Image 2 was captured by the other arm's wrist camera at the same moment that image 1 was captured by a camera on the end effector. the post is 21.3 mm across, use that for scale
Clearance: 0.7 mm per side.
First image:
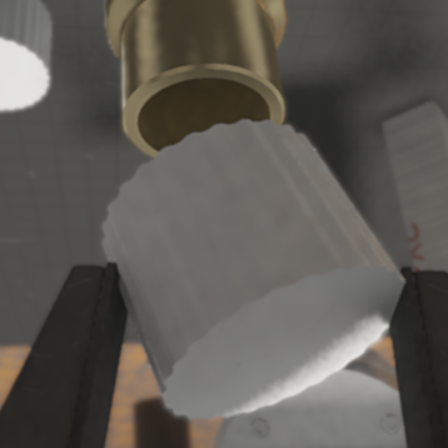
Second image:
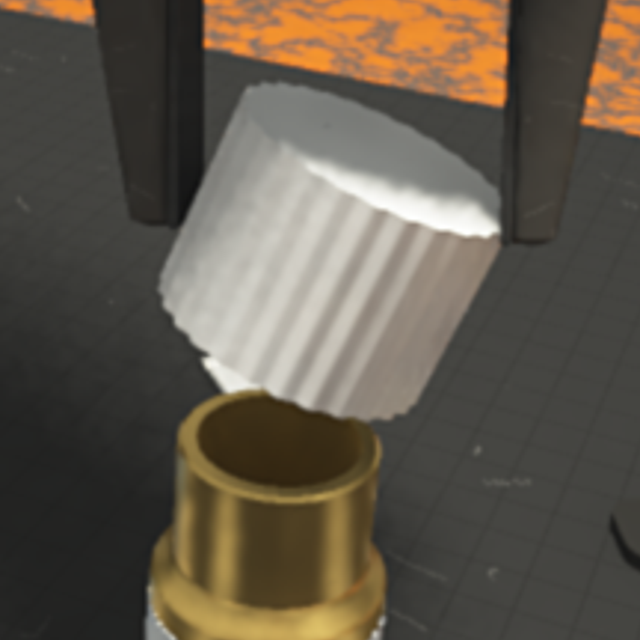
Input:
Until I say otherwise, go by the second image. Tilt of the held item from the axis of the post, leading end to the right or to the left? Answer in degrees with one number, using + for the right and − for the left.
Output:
-19.8

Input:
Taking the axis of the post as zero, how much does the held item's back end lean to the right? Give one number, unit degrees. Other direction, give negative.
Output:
19.8

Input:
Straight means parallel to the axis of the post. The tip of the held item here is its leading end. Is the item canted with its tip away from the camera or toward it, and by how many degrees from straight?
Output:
Tip toward the camera, 3.8°

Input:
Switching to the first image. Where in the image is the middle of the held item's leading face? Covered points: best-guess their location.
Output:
(213, 209)

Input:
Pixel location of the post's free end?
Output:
(204, 122)

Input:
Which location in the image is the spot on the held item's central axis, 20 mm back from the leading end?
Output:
(285, 344)

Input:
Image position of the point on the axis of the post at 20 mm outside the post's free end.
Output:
(214, 259)

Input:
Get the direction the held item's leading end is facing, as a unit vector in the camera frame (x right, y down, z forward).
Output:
[-0.38, -0.75, 0.54]

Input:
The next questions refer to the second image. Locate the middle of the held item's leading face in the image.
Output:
(290, 333)

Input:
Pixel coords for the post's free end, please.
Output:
(279, 439)

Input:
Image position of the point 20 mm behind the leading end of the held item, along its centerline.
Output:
(375, 161)

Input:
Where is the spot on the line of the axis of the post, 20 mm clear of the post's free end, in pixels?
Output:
(293, 267)

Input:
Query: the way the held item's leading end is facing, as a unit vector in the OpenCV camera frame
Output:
[-0.40, 0.84, 0.37]

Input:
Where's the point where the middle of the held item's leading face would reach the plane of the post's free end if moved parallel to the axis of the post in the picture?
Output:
(281, 442)

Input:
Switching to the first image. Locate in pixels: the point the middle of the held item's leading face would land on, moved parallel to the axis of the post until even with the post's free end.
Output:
(206, 125)

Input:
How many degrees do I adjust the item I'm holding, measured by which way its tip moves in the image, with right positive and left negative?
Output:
18.9°

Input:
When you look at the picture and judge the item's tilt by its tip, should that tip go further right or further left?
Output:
The tip should go further right.
